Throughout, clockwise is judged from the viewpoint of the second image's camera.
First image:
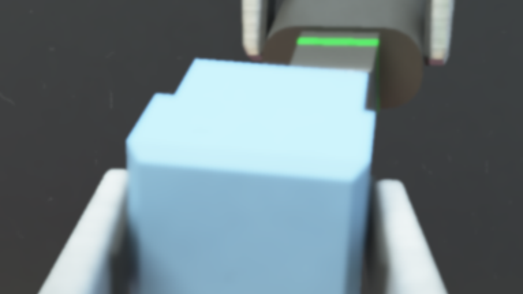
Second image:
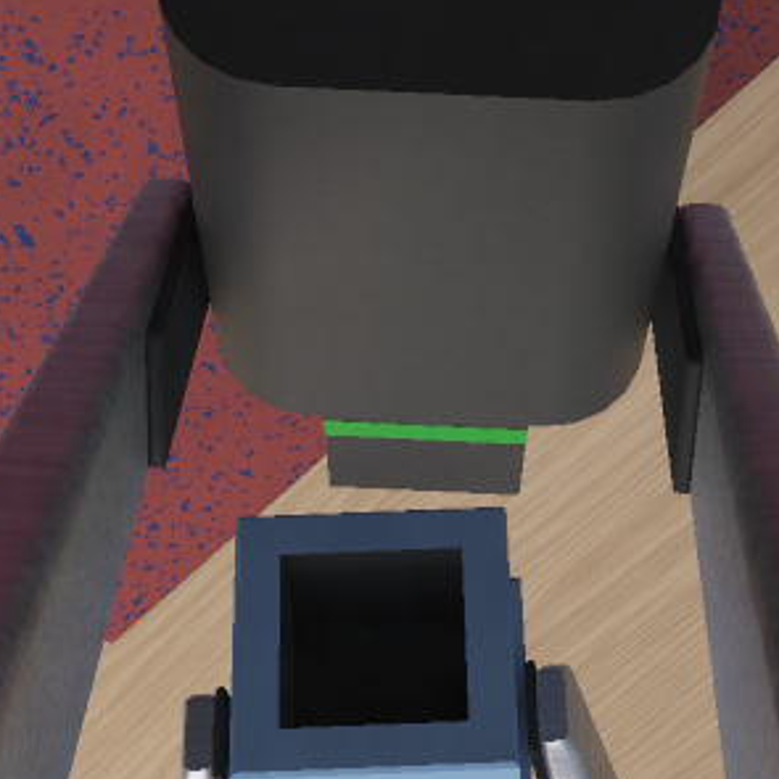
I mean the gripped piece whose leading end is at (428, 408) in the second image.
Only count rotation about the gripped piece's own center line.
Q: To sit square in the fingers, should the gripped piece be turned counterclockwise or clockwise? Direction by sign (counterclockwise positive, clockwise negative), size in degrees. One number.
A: 0
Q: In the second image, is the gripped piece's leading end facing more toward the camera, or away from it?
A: Away
